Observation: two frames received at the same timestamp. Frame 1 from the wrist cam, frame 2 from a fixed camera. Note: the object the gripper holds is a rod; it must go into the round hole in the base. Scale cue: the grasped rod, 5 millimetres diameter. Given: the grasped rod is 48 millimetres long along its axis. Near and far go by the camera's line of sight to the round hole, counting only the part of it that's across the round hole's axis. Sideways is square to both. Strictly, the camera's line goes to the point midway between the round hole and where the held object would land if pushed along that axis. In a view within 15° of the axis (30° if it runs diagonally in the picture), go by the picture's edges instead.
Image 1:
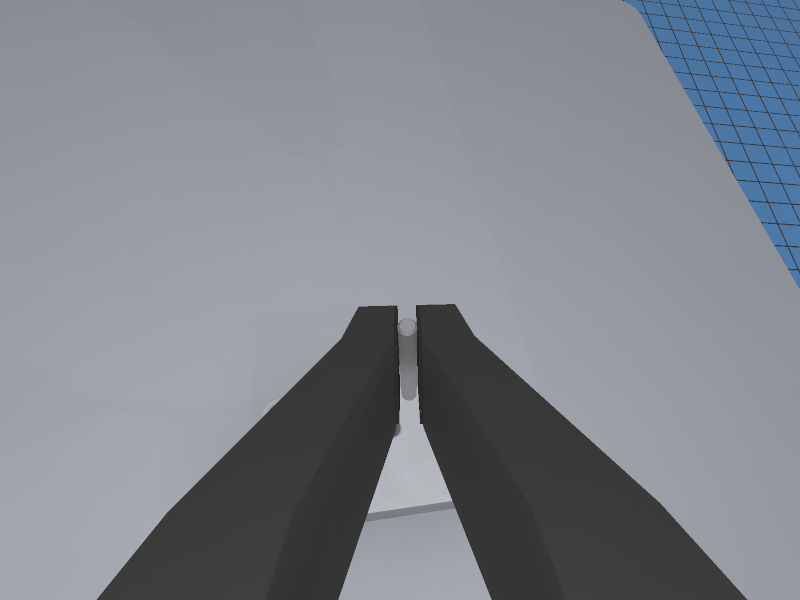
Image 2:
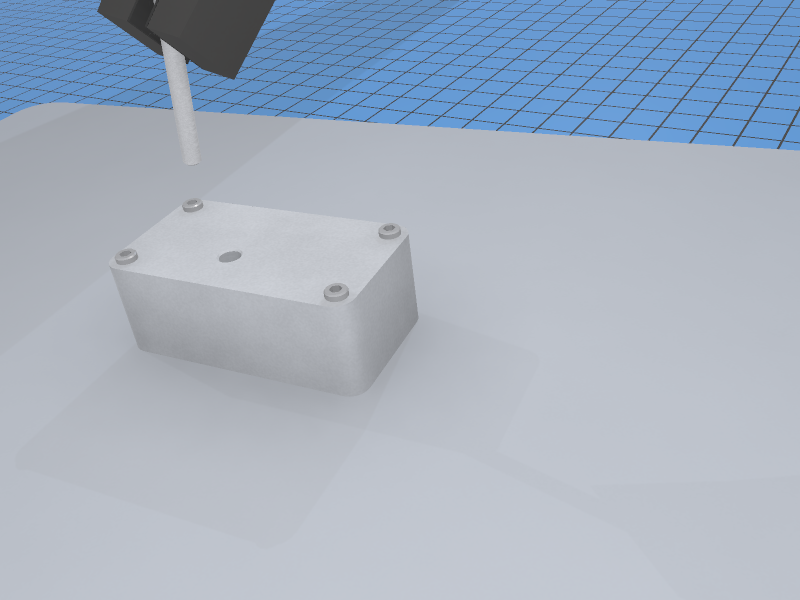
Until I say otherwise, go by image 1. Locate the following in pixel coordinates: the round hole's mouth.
[392, 427]
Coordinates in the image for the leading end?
[409, 393]
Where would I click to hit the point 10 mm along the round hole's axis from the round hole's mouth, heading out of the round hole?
[395, 420]
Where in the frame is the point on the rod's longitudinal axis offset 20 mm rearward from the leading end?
[408, 370]
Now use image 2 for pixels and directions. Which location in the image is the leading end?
[192, 161]
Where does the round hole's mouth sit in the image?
[229, 255]
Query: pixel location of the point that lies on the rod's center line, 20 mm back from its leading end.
[180, 94]
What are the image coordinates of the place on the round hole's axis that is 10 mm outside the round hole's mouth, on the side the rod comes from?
[221, 225]
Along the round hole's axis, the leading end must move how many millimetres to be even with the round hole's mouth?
31.0 mm
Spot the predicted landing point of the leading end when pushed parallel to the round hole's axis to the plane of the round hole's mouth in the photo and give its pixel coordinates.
[218, 259]
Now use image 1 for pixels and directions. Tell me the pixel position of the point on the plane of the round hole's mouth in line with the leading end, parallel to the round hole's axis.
[395, 419]
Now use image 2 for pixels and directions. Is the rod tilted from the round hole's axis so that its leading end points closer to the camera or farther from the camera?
farther
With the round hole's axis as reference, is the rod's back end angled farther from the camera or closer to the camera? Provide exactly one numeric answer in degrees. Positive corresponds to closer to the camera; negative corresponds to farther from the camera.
9
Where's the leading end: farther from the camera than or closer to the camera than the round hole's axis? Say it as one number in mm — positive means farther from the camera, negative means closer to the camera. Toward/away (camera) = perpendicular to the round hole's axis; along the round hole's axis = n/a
-0.8
